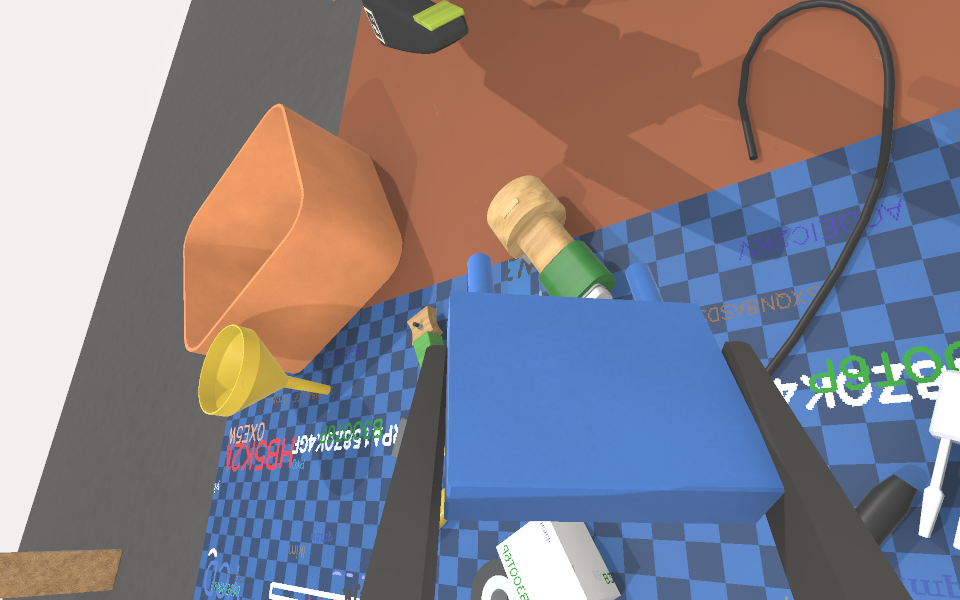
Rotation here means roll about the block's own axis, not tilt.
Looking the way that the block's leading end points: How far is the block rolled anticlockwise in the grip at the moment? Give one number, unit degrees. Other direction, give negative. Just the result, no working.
-8
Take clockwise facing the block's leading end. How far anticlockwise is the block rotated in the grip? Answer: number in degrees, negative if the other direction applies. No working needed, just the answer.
+8
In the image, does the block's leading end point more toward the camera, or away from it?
Away
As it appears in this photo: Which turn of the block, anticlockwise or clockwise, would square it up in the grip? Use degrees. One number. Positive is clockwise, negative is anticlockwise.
-8
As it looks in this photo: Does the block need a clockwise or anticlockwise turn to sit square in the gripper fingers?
Anticlockwise
